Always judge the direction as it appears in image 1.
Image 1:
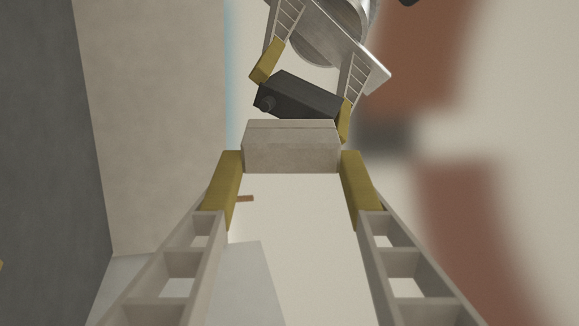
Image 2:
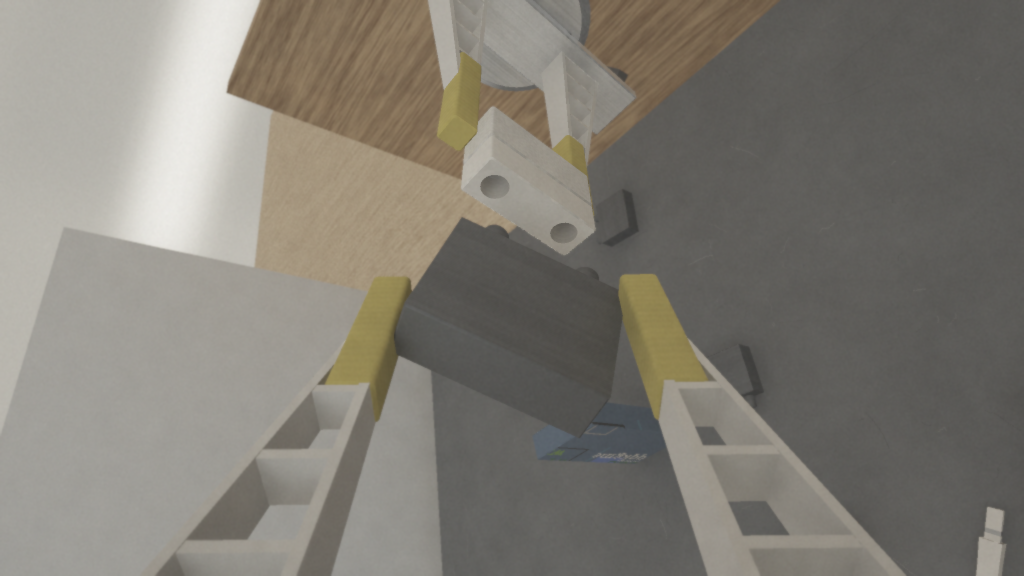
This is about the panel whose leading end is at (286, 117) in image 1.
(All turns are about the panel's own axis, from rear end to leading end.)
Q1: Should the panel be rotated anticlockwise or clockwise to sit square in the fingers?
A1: clockwise
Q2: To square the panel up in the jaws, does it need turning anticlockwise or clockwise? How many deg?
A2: clockwise, 21°
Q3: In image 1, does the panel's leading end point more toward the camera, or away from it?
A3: toward
